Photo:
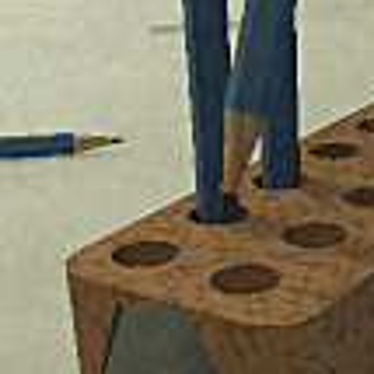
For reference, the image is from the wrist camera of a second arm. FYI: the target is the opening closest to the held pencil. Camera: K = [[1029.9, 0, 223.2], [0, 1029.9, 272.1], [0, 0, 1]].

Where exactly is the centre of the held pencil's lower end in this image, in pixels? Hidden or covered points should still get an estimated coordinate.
(223, 218)

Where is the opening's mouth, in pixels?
(245, 279)

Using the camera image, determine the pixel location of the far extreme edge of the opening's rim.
(244, 264)

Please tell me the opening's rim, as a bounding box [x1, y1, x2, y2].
[209, 264, 282, 294]

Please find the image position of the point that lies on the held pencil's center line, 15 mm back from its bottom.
(245, 120)

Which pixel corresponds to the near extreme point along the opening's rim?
(246, 294)

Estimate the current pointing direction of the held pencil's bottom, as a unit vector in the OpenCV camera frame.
[-0.21, 0.95, 0.22]

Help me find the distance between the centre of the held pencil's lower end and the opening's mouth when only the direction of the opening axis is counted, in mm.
9

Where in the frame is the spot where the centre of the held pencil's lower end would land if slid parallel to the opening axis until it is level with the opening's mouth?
(227, 270)

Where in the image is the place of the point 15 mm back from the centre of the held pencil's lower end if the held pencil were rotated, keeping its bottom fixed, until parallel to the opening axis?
(217, 121)

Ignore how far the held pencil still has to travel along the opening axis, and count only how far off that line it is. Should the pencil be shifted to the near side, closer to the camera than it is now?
Yes

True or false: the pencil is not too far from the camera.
False

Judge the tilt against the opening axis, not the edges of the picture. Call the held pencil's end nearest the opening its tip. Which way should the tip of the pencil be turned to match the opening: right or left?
Right

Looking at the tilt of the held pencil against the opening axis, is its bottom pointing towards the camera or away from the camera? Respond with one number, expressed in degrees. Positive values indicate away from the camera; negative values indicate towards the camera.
-11

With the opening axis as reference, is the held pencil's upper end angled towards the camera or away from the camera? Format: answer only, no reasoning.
Away
